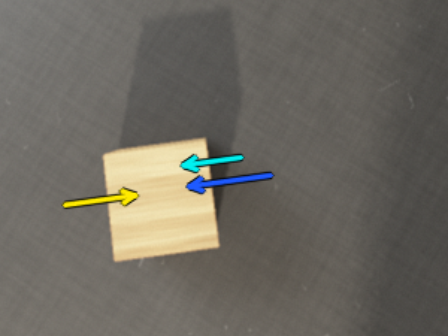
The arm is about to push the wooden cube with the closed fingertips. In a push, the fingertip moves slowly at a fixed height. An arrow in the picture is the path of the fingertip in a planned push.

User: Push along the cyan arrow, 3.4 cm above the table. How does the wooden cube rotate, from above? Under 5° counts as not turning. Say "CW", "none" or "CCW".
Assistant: CCW
